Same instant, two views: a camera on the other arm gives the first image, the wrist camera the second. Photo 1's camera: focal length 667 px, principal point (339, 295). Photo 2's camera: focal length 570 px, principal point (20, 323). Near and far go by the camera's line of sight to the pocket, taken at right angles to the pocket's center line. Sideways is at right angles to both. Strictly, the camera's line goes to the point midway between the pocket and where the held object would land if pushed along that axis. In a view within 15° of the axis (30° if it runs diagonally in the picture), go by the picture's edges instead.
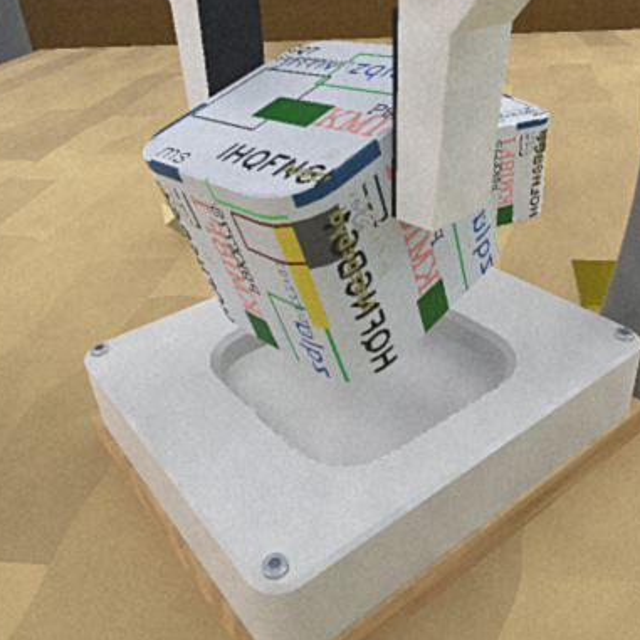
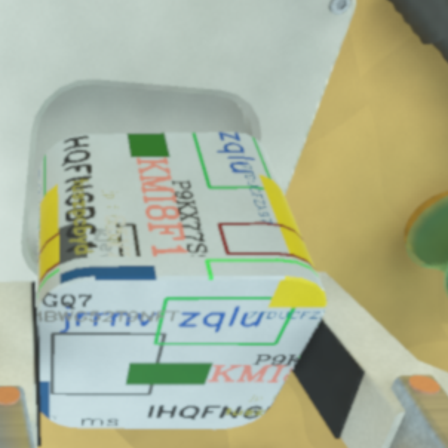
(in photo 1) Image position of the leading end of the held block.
(357, 278)
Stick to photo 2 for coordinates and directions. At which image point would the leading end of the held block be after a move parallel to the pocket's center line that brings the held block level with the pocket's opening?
(130, 192)
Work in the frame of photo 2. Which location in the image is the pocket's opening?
(133, 198)
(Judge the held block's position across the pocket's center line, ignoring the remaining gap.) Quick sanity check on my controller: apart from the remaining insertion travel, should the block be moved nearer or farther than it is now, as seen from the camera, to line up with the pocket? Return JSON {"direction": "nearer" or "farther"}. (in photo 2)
{"direction": "farther"}
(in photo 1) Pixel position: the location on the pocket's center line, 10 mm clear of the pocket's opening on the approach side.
(357, 323)
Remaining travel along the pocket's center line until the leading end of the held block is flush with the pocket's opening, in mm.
23 mm
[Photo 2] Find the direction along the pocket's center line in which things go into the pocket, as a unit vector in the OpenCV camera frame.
[0.00, -0.59, 0.81]
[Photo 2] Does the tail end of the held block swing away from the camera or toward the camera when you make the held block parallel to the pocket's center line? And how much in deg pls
Toward, 12°
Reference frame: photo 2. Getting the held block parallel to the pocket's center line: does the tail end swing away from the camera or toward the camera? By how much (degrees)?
Toward, 12°
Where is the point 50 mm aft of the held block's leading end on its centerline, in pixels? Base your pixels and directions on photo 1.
(298, 104)
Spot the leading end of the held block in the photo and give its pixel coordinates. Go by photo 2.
(142, 223)
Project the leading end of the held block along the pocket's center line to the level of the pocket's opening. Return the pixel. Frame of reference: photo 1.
(361, 348)
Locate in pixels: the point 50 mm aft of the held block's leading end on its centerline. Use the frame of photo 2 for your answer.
(165, 366)
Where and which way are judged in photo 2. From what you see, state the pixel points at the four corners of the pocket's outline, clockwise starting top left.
(42, 82), (268, 101), (206, 291), (23, 279)
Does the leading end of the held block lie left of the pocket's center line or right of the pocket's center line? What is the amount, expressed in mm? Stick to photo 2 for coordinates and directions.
0 mm
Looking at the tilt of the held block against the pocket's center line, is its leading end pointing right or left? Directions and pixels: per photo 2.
Right
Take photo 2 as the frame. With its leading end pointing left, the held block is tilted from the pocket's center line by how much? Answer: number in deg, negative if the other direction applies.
-8
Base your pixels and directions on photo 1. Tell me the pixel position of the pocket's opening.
(359, 353)
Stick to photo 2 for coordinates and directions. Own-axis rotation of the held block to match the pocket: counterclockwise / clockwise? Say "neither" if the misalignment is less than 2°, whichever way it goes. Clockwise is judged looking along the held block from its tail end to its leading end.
Clockwise
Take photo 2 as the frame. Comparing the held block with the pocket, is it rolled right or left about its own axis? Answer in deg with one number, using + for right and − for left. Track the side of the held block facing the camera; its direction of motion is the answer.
-6
